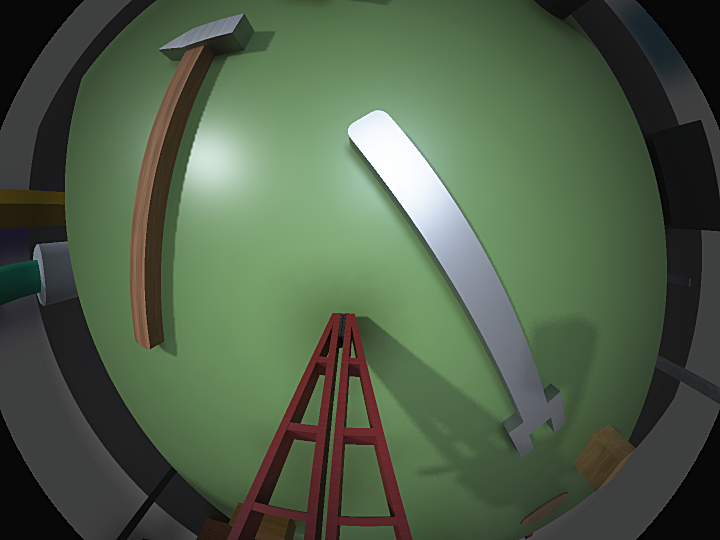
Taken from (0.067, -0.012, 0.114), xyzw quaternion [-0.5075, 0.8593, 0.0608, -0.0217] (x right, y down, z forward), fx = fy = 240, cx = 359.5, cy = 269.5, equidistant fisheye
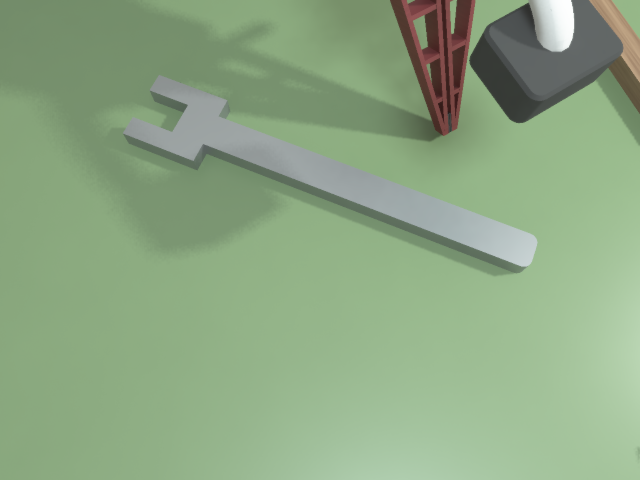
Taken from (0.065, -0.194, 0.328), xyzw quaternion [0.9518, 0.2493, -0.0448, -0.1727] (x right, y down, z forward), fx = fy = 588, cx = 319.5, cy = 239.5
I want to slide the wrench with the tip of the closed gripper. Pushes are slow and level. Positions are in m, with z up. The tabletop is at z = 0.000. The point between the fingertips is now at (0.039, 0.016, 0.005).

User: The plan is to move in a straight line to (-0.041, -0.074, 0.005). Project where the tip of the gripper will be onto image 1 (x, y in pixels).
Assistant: (537, 350)

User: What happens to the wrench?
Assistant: It slides along with almost no turn.
